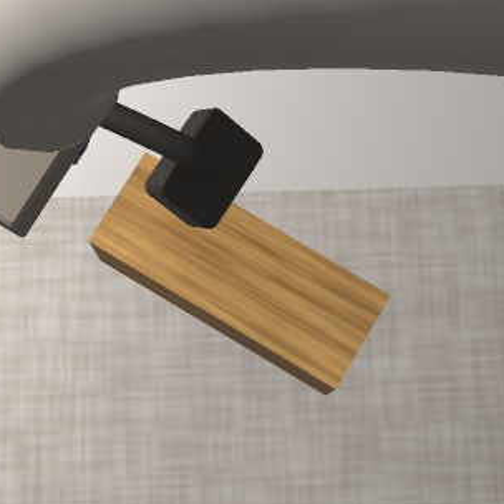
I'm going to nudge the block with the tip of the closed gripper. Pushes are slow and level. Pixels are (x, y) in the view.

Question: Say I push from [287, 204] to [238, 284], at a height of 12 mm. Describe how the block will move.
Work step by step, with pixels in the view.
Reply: In the view, it goes mostly down.
The center of mass is at [238, 277]. Projected to the push's height, it's at [237, 281].
The push's line passes through the center of mass.
Pushing down, through the center of mass, slides it with almost no turn.
Answer: It slides along with almost no turn.
